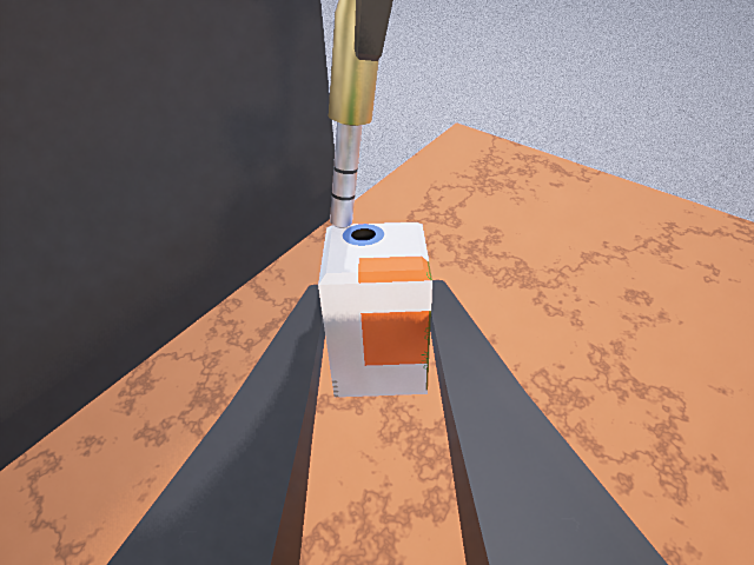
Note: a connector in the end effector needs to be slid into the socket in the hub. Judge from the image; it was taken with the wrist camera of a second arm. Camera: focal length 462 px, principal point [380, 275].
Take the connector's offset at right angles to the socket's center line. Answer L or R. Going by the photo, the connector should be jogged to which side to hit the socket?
R

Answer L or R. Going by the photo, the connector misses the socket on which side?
L

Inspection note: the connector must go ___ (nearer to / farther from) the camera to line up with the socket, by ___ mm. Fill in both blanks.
Nearer to, 5.6 mm

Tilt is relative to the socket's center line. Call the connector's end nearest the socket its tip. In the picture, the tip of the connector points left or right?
left

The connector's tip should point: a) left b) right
b

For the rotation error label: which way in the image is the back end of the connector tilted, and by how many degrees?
Right, 9°
